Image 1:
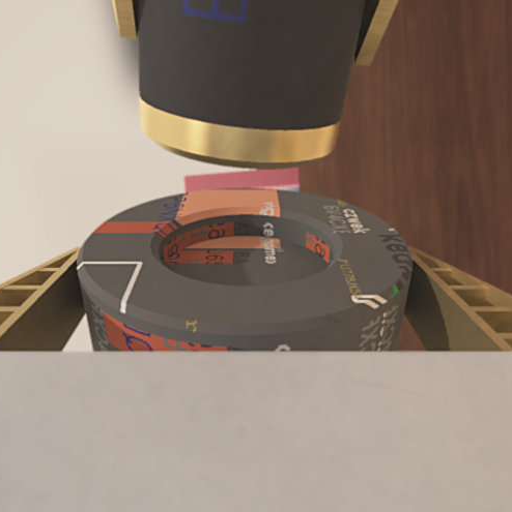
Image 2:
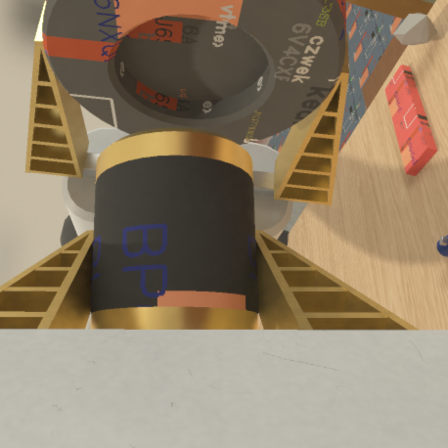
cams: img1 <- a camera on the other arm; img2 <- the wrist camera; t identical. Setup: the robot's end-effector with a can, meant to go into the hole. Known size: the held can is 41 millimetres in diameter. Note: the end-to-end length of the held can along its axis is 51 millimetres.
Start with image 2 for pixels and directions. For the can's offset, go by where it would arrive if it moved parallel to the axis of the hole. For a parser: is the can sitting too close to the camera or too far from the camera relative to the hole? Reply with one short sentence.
It is too far from the camera.
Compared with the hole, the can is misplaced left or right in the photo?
Left
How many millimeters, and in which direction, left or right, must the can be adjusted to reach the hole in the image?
1.9 mm, right
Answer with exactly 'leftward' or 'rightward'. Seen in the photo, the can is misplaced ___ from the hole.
leftward
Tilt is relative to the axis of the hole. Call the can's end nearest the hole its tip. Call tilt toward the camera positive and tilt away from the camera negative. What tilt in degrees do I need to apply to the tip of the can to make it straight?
-3°
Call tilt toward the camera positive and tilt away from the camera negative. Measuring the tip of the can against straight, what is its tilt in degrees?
+3°
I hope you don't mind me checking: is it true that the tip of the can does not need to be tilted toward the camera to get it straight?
Yes
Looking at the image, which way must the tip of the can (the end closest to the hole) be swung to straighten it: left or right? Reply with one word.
right
